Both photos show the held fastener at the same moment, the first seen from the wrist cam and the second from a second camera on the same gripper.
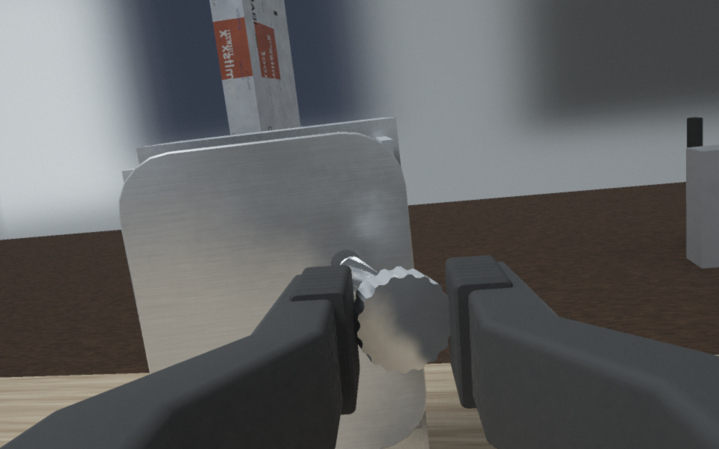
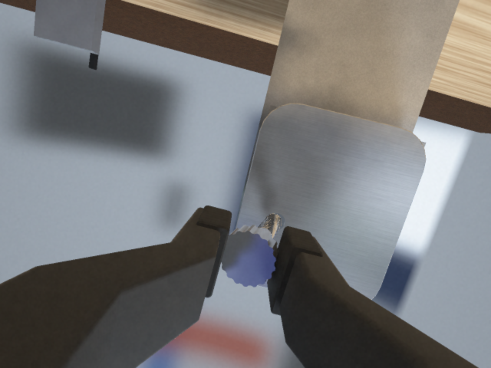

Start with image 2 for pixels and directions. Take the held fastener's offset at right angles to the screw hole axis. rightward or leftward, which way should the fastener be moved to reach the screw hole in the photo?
rightward
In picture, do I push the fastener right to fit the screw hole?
Yes
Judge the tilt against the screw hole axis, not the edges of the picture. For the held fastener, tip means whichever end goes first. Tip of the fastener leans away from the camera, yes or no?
Yes
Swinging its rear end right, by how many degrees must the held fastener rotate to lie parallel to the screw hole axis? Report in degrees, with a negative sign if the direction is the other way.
12
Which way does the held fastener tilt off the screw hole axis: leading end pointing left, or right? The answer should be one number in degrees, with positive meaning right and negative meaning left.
12
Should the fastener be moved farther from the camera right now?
Yes
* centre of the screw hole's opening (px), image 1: (346, 265)
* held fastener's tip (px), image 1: (352, 270)
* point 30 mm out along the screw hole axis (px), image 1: (347, 301)
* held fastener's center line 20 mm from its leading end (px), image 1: (371, 290)
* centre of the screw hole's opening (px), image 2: (276, 221)
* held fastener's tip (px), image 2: (273, 221)
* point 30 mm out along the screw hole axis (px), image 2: (277, 247)
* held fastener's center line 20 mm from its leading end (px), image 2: (264, 234)
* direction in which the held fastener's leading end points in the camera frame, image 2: [0.29, -0.15, 0.95]
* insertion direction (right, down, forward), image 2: [0.08, -0.20, 0.98]
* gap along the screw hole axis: 2.9 mm
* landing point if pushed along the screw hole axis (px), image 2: (273, 219)
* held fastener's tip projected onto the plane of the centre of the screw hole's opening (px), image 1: (351, 267)
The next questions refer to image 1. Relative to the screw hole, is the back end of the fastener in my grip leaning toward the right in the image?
Yes
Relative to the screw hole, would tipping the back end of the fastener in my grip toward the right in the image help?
No
